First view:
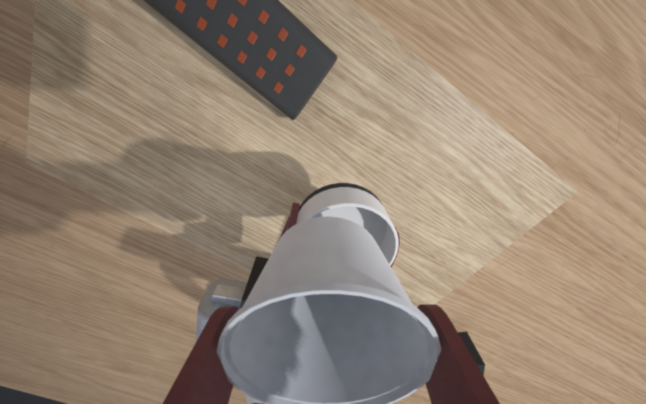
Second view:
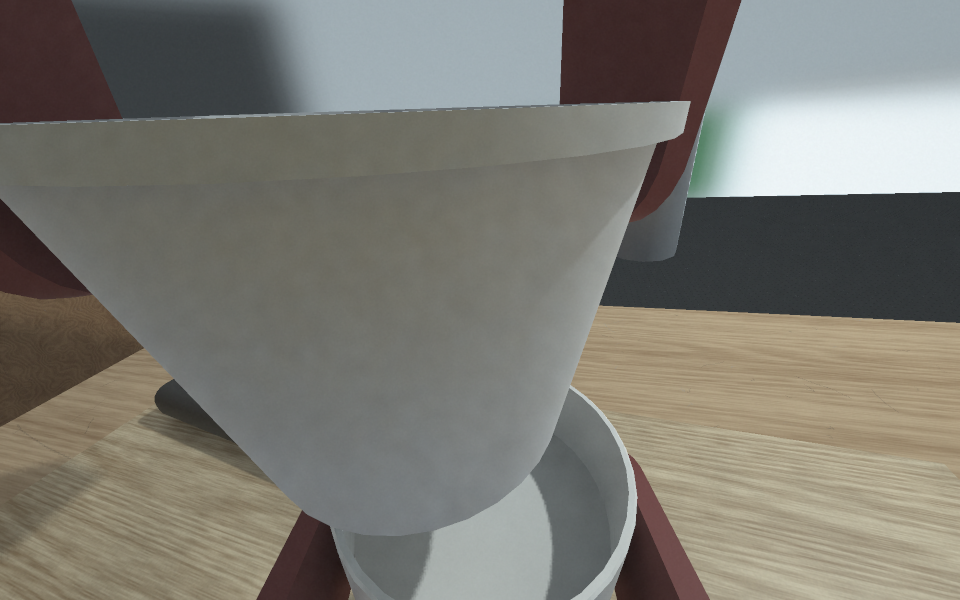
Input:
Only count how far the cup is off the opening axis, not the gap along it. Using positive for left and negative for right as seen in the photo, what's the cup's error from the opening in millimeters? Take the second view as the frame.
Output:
+9.6 mm
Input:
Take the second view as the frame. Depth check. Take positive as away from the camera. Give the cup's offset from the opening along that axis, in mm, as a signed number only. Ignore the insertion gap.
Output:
+2.9
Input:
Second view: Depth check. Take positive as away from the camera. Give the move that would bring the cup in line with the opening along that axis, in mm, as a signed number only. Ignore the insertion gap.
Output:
-2.9
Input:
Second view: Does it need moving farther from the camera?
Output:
No.
